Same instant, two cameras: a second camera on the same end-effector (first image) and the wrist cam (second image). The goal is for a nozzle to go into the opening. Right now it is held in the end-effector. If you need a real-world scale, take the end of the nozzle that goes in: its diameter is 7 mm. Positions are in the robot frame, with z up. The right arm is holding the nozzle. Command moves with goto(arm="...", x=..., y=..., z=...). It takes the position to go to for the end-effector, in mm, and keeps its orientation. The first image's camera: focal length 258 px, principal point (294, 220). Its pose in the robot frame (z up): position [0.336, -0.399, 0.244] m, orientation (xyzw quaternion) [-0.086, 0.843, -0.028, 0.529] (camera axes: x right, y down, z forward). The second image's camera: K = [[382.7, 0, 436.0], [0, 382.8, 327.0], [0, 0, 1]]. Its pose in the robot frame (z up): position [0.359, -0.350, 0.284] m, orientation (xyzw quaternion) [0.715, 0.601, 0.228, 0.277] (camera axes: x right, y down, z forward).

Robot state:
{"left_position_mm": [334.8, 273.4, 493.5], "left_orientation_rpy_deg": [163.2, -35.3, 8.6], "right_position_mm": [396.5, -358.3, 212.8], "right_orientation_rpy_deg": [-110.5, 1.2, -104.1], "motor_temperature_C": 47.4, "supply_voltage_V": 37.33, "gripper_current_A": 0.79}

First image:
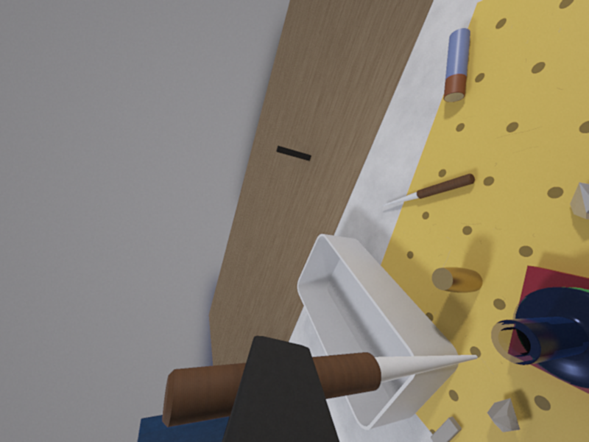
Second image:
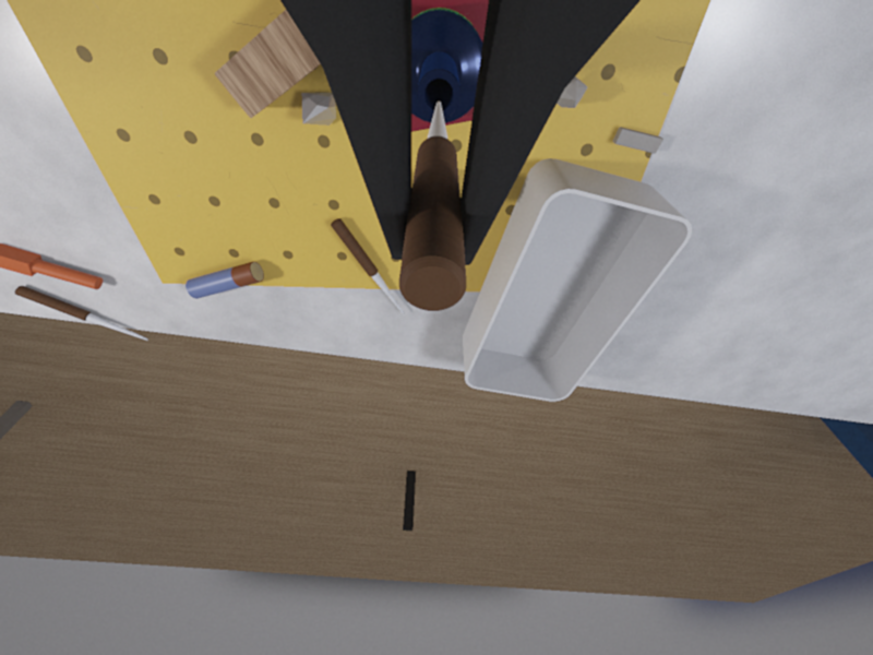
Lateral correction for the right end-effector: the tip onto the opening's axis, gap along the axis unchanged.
goto(arm="right", x=401.1, y=-359.1, z=212.8)
